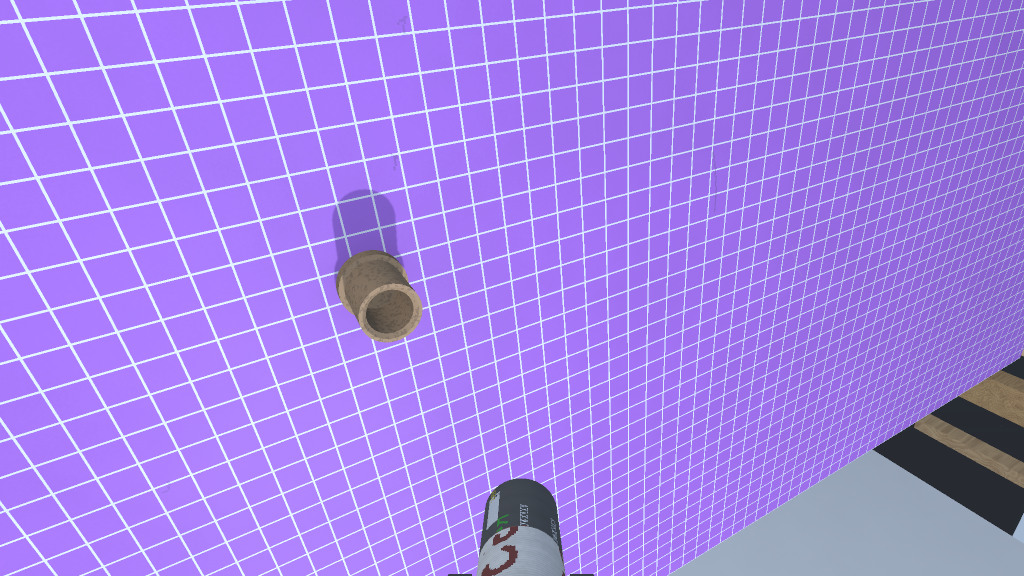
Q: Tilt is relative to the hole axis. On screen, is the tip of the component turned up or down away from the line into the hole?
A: down
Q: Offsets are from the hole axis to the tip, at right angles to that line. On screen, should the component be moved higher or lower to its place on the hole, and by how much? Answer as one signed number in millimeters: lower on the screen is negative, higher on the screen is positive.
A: +4.7 mm
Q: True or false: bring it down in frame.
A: False
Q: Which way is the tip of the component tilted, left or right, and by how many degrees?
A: Right, 25.8 degrees
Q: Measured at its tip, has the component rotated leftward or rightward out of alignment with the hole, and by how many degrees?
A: Rightward, 25.8°
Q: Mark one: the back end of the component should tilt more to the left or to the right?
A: right
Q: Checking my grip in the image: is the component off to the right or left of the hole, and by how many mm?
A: Right, 2.3 mm
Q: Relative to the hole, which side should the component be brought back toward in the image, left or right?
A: Left
